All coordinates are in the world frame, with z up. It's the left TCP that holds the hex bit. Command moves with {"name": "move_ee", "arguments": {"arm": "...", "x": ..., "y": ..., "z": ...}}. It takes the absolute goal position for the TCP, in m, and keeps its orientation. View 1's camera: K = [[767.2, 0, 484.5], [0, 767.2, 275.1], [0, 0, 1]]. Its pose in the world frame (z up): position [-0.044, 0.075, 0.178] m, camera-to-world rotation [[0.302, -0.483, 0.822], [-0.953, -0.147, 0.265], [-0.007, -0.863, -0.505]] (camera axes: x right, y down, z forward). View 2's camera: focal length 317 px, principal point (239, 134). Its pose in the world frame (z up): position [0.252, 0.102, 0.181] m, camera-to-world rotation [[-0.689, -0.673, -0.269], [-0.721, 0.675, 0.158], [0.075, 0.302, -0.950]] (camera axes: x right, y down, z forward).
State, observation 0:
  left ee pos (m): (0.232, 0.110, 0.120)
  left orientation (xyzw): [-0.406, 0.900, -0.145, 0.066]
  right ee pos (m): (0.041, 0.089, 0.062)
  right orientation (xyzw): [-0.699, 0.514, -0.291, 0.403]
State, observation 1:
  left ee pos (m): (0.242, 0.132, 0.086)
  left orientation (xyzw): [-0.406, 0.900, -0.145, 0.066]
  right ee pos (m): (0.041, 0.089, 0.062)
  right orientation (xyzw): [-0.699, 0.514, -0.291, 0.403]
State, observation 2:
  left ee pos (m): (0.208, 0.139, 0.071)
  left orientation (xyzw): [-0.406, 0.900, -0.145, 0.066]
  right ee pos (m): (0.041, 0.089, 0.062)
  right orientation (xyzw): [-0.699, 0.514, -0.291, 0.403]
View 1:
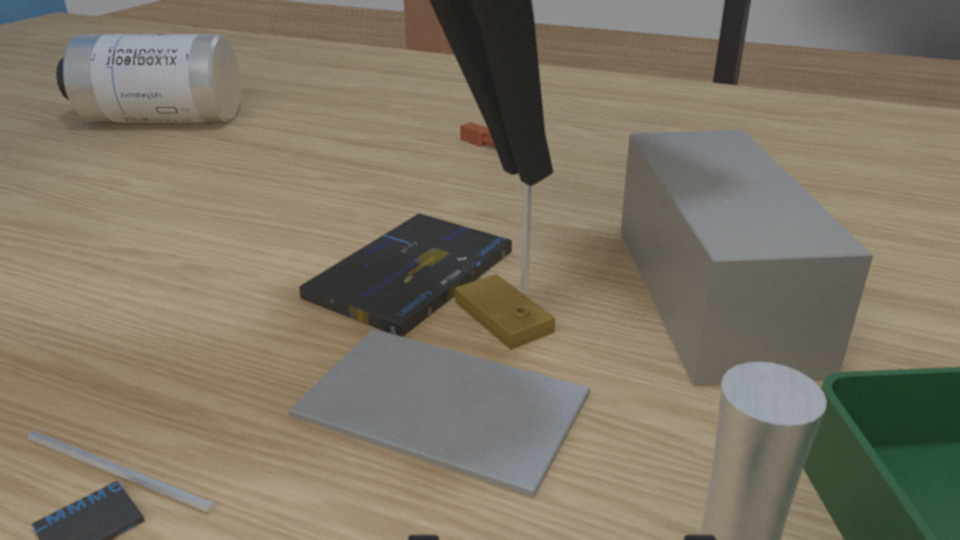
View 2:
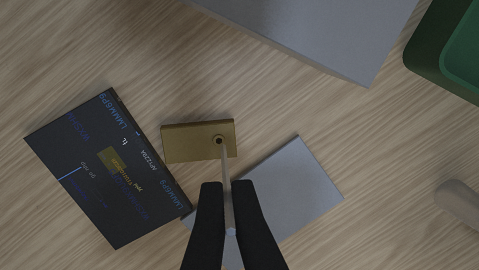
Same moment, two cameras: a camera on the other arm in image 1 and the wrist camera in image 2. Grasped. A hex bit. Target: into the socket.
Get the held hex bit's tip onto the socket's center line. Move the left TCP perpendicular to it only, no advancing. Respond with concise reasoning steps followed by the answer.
Now at (0.208, 0.139, 0.071)
Move by (0.001, 0.002, 0.000)
x: 0.208 + 0.001 = 0.209
y: 0.139 + 0.002 = 0.141
z: 0.071 + 0.000 = 0.071
=> {"name": "move_ee", "arguments": {"arm": "left", "x": 0.209, "y": 0.141, "z": 0.071}}
